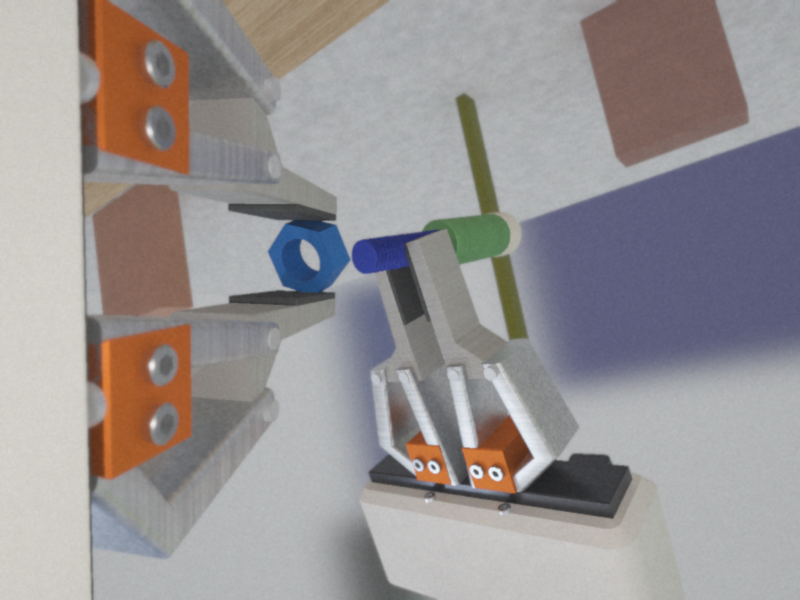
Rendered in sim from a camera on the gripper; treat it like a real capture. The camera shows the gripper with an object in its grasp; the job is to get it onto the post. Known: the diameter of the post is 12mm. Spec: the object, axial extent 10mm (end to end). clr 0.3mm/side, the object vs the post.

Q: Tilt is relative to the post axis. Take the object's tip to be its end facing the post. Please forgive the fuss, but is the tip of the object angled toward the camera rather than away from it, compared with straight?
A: No
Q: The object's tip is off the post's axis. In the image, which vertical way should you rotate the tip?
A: Down
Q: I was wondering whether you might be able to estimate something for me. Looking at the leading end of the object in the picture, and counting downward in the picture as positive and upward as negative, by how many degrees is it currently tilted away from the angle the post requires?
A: -11°
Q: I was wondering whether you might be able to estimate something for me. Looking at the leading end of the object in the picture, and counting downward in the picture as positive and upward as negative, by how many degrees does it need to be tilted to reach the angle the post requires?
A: +11°
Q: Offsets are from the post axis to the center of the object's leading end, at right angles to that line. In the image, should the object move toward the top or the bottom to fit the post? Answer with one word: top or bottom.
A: bottom
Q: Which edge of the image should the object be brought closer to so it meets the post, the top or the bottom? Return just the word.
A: bottom
